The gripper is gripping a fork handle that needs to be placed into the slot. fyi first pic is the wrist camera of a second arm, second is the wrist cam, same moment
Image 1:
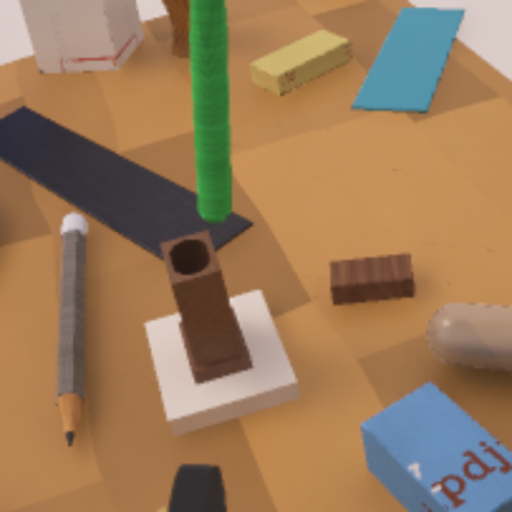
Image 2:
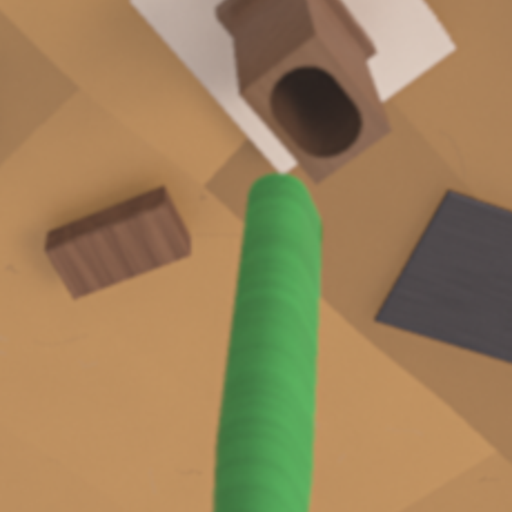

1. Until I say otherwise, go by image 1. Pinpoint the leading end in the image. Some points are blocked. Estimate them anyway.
[216, 214]
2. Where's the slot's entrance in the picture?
[189, 256]
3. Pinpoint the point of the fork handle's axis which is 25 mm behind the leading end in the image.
[212, 146]
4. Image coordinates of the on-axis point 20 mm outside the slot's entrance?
[175, 205]
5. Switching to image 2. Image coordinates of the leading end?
[286, 200]
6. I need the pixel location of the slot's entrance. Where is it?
[316, 113]
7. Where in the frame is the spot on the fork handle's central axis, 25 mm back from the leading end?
[278, 290]
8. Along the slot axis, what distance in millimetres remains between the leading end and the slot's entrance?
8.5 mm
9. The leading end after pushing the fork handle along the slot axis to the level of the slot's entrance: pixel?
[282, 176]
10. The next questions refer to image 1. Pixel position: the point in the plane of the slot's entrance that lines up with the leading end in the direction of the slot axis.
[221, 236]
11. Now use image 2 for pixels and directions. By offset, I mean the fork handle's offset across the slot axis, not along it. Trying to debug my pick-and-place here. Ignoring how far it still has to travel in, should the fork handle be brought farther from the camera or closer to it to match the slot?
Closer
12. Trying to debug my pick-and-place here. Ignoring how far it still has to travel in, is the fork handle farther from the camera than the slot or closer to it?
Farther
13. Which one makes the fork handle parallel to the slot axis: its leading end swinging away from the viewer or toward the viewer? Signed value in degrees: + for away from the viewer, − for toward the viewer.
3
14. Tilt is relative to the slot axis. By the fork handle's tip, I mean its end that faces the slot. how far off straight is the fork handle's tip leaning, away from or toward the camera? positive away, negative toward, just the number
-3°
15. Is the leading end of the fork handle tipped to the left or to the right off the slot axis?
right
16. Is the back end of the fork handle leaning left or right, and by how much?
Left, 8°
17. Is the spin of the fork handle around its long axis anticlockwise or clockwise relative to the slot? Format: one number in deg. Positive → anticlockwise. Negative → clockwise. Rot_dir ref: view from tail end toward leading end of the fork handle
-15
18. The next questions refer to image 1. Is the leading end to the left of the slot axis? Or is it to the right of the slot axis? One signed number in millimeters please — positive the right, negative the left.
11.4
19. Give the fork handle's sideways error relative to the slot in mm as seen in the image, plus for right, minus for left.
+11.4 mm
